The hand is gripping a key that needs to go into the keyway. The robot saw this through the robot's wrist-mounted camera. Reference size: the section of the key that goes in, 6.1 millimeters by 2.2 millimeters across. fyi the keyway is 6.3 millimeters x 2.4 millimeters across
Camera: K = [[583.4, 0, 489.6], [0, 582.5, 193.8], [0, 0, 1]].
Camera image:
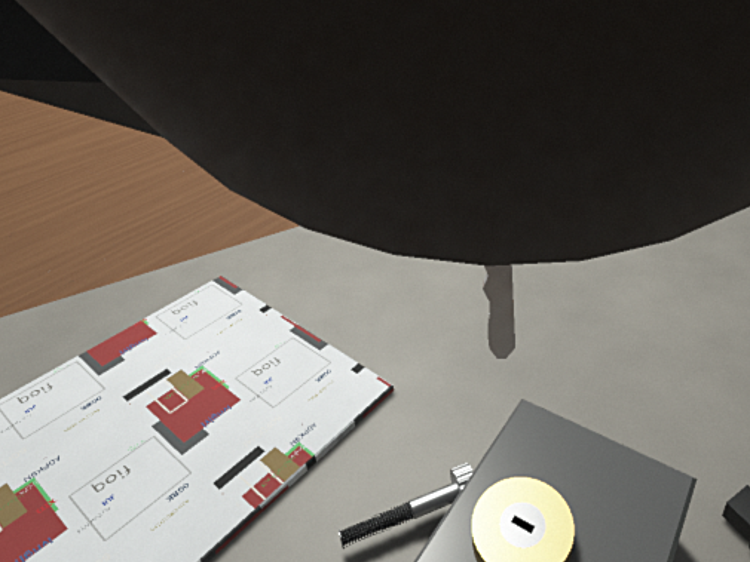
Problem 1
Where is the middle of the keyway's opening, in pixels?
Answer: [522, 524]
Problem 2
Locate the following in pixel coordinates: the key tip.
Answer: [501, 355]
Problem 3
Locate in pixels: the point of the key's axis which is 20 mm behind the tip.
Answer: [497, 279]
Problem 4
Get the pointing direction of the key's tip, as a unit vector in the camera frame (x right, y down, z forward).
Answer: [0.05, 0.87, 0.48]
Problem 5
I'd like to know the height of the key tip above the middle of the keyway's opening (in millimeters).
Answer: 60.9 mm
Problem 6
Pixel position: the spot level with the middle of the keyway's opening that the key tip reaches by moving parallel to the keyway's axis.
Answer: [498, 520]
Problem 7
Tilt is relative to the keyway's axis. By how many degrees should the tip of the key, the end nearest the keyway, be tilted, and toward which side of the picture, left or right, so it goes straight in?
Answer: 3.3° to the left
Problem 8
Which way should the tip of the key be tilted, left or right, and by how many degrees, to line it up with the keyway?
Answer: Left, 3.3 degrees
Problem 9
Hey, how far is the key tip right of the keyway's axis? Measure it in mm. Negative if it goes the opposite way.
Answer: -6.4
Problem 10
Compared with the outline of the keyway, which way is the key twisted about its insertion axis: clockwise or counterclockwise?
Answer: It's twisted counterclockwise.
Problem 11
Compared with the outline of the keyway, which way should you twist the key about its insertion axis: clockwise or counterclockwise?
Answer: Twist it clockwise.
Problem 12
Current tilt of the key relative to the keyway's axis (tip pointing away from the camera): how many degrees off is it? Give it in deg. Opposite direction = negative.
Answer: -1.3
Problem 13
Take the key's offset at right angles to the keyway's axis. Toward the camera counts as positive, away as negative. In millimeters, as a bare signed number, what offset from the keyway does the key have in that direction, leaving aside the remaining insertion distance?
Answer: -0.7
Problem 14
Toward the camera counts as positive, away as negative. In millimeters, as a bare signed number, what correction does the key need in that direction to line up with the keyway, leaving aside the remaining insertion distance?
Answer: 0.7
